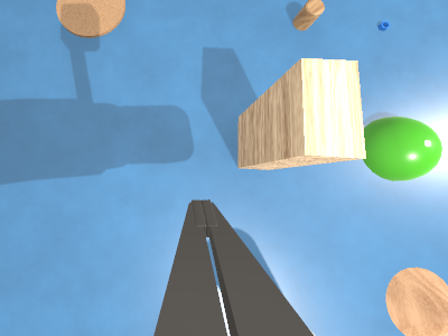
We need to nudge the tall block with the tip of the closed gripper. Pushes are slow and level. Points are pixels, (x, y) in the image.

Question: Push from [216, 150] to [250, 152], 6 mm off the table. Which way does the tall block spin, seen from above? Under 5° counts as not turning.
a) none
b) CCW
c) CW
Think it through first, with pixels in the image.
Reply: In the image, it goes mostly right.
The center of mass is at [279, 130]. Projected to the push's height, it's at [255, 142].
The push's line passes below the center of mass.
Pushing right, below the center of mass, turns it counterclockwise.
Answer: b
